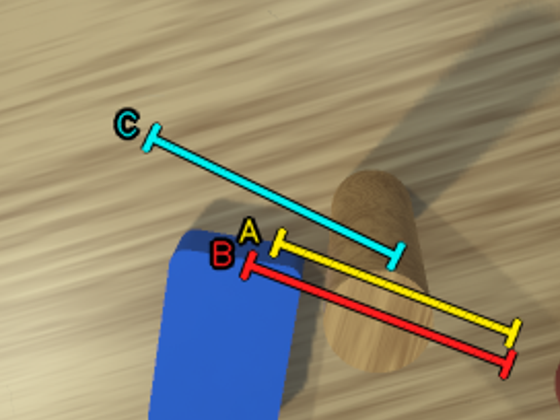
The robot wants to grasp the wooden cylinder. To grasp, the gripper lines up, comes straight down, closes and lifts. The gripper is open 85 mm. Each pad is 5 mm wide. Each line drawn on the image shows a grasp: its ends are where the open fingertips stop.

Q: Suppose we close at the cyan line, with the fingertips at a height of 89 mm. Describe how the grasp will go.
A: A finger hits the wooden cylinder on the way in.
